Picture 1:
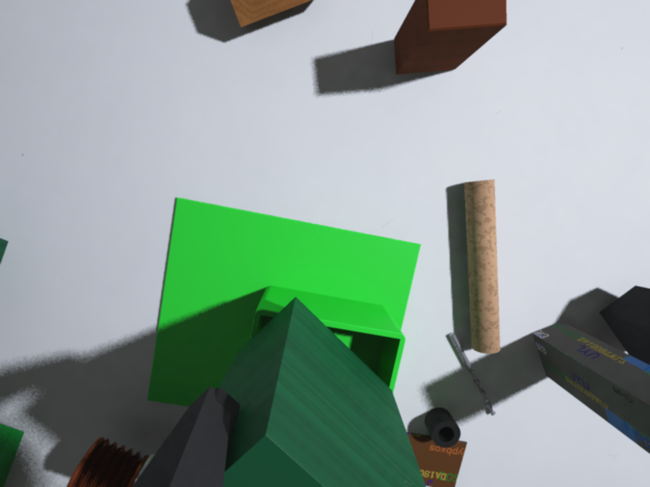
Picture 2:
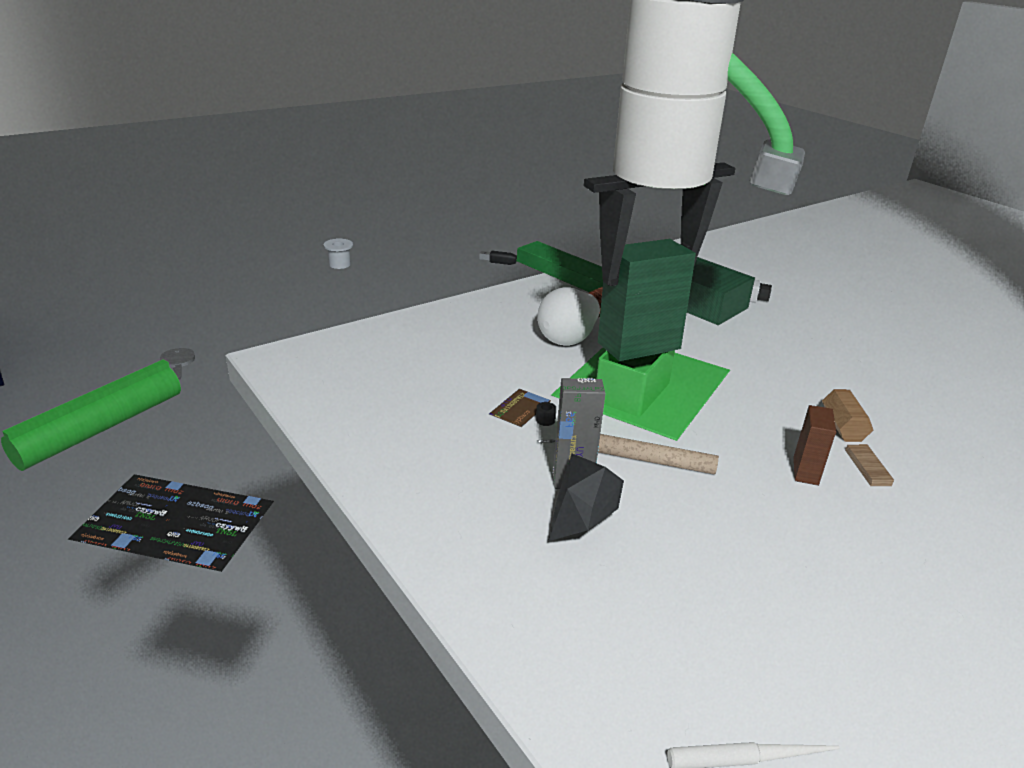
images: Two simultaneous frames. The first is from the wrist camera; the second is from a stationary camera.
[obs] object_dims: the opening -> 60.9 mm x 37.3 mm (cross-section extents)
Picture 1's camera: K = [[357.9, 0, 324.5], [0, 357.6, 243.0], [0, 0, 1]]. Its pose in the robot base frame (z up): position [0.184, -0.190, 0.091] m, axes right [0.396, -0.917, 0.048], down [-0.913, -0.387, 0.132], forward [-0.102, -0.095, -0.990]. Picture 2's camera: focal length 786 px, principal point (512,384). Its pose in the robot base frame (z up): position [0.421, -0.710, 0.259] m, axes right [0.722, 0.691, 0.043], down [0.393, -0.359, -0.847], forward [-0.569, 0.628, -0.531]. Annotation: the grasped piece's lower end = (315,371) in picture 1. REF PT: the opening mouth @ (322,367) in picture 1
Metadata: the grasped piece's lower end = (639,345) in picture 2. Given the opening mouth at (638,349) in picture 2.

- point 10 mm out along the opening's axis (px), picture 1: (323,379)
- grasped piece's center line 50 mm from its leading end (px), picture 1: (313,460)
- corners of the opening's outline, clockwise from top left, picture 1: (260,314), (400,339), (382,418), (245,396)
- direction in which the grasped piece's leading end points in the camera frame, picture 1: [-0.01, -0.16, 0.99]
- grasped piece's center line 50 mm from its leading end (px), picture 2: (646,289)
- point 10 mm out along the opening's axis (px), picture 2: (640,339)
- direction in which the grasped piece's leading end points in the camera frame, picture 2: [-0.03, 0.87, 0.50]
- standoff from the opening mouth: 2 mm
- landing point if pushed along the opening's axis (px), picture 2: (638,347)
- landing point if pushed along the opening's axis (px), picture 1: (315,369)
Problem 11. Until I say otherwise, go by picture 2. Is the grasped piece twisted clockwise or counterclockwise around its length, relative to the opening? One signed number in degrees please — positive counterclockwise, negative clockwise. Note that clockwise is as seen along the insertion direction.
-34.6
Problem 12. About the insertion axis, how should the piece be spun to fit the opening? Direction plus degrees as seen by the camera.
CCW 34.6°
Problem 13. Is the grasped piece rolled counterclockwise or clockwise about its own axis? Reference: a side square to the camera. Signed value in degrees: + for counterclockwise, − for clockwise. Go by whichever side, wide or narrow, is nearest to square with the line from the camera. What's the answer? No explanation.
35.0
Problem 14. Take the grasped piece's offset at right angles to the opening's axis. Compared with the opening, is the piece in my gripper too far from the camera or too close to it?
It's too far from the camera.
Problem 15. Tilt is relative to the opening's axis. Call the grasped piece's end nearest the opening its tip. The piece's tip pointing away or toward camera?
toward
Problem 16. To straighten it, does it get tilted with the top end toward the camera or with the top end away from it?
Top toward
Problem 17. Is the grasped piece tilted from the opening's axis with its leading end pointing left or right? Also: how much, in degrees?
right, 1.3 deg
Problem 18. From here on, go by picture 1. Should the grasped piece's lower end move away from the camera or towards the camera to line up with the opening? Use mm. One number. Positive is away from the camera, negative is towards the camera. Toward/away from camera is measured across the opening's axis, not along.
0
